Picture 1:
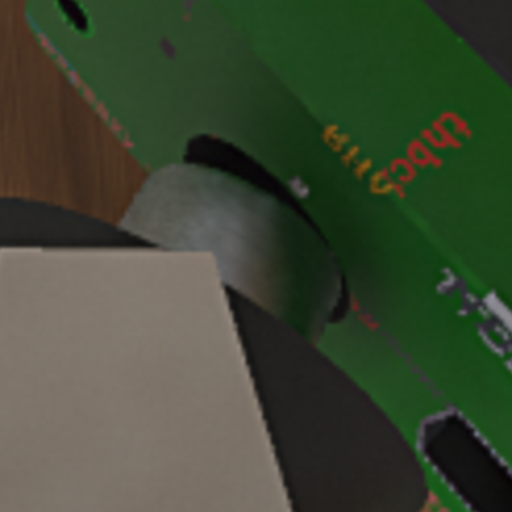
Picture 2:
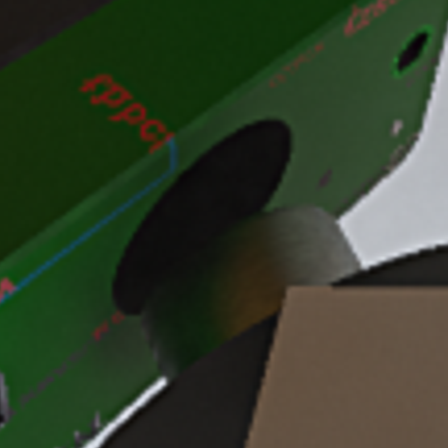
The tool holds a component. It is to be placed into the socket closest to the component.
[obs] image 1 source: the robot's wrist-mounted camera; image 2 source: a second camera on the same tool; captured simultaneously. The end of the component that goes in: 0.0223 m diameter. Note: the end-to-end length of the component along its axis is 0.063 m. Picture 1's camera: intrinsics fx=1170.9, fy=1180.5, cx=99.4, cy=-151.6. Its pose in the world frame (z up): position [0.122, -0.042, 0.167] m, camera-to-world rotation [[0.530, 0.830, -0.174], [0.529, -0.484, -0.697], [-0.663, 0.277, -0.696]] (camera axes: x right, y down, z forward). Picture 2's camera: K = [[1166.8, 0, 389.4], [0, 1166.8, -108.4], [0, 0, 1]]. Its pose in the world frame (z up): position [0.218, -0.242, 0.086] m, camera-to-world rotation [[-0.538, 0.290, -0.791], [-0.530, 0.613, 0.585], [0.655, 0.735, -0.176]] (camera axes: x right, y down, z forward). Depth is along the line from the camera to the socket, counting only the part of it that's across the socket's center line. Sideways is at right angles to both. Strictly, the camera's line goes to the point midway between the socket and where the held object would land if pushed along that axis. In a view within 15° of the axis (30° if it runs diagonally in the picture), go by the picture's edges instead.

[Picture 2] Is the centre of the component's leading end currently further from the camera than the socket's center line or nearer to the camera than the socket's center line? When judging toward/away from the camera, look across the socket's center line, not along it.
Further
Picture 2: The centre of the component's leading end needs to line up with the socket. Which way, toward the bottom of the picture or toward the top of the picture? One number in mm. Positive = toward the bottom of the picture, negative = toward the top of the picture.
-1.6
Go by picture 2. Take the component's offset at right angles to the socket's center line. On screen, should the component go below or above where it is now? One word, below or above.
above
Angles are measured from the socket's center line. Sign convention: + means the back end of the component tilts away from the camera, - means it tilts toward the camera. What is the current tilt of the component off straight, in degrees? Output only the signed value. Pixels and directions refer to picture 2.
-5
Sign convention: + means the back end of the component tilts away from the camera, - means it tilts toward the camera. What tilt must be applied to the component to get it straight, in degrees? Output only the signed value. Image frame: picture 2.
+5
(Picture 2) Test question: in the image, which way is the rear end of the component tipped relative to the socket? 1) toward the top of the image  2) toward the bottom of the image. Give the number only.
2
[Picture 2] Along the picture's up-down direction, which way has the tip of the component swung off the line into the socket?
Upward
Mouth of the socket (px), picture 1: (262, 228)
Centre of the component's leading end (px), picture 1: (243, 230)
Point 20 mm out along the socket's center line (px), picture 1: (126, 353)
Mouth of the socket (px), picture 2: (207, 216)
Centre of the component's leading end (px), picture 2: (239, 269)
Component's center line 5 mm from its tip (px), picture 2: (260, 310)
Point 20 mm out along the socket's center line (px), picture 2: (351, 351)
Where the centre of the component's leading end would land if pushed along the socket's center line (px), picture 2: (212, 243)
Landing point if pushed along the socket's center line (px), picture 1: (270, 205)
